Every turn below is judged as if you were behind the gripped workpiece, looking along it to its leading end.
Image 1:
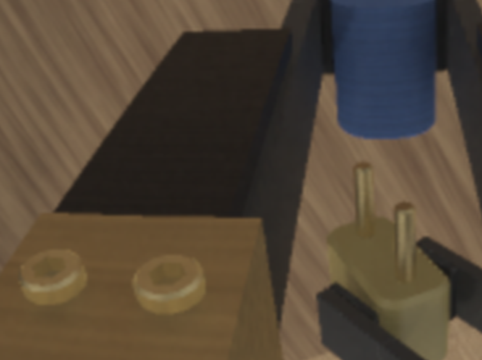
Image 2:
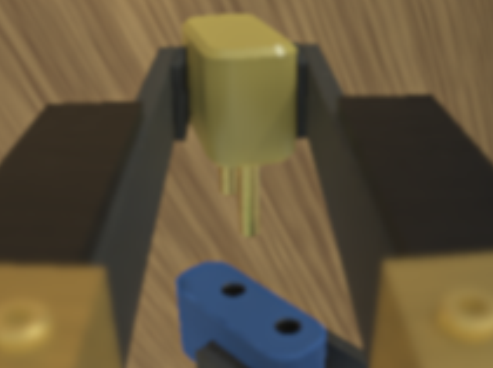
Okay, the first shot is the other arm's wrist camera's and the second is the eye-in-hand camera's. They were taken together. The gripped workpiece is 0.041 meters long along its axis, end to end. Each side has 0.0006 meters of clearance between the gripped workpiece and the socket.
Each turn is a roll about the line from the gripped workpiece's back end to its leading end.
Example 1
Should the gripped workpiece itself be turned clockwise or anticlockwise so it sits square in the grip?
clockwise
